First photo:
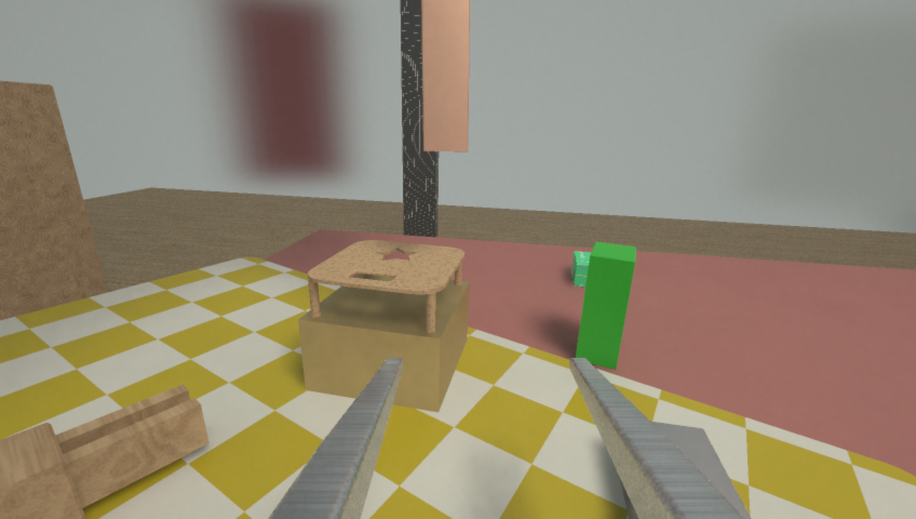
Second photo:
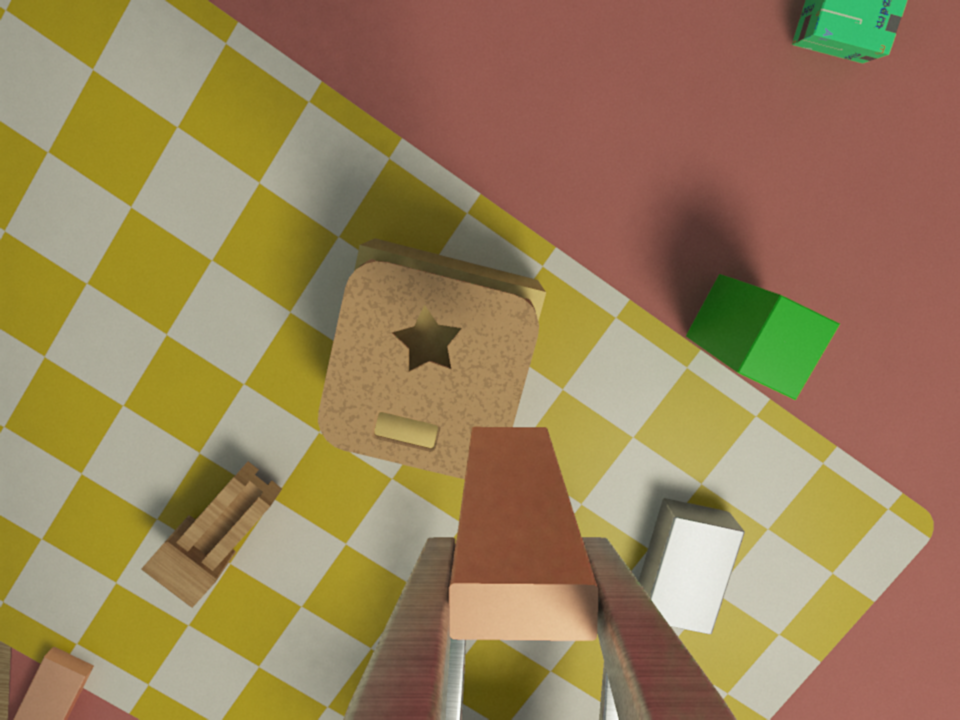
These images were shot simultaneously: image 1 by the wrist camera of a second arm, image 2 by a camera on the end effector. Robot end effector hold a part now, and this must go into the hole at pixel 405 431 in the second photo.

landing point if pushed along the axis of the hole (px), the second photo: (503, 388)
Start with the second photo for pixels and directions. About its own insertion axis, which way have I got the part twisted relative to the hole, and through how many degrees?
Counterclockwise, through 14 degrees.
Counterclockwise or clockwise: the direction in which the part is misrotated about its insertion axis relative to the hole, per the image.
counterclockwise
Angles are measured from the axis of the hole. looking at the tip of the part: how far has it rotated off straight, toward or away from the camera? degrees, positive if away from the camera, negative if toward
+5°
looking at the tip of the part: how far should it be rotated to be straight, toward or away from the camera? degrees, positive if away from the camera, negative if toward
-5°
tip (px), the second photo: (509, 441)
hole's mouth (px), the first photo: (371, 275)
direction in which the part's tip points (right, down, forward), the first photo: [-0.01, 0.97, 0.24]
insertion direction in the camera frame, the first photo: [-0.04, 0.94, 0.33]
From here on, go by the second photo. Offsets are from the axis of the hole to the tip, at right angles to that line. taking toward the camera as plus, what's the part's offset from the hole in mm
+23 mm
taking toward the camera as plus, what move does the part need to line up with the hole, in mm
-23 mm
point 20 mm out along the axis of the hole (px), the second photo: (400, 447)
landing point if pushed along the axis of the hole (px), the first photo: (443, 265)
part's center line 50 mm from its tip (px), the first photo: (445, 52)
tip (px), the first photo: (445, 151)
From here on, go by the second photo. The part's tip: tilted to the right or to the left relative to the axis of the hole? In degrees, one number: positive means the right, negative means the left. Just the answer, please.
+2
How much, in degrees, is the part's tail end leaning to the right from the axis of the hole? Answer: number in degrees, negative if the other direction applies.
-2
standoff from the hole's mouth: 67 mm
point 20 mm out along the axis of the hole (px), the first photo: (370, 240)
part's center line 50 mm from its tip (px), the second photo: (513, 489)
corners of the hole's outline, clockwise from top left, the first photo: (346, 276), (355, 269), (396, 274), (389, 280)
